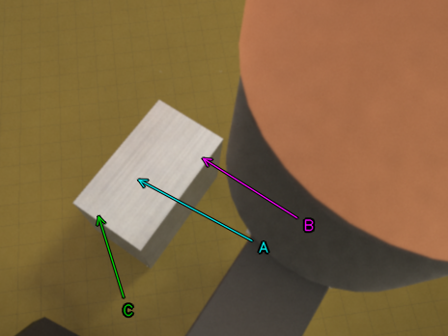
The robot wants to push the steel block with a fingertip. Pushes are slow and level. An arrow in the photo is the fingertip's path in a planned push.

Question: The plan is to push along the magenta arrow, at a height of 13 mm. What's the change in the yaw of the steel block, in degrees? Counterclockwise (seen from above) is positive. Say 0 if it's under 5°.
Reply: 21

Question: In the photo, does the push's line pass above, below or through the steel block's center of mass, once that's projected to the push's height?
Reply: Above it

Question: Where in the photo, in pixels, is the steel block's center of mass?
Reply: [154, 187]

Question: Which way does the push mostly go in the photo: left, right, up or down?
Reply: left

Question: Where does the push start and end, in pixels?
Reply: From [297, 217] to [203, 158]
